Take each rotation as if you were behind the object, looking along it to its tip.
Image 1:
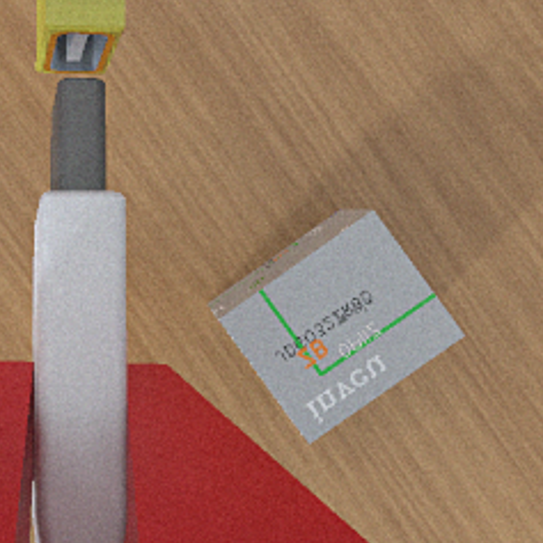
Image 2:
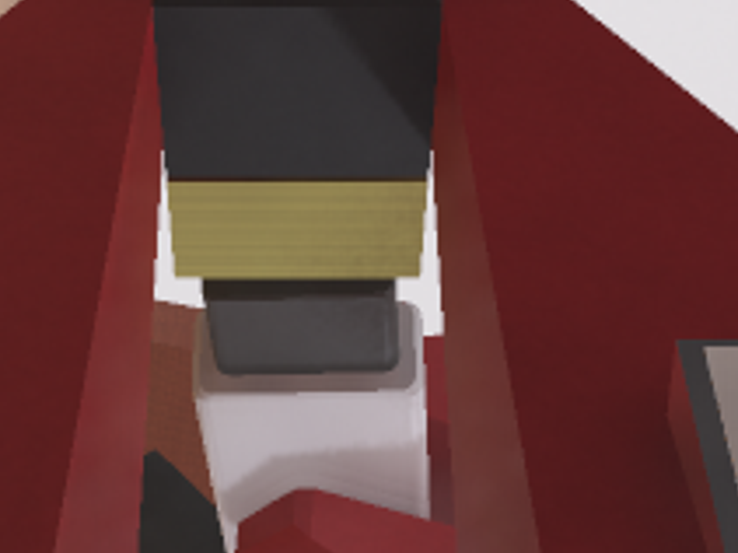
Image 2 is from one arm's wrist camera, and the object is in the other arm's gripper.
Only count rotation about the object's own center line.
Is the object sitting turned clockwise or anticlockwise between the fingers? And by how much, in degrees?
Clockwise, 4 degrees
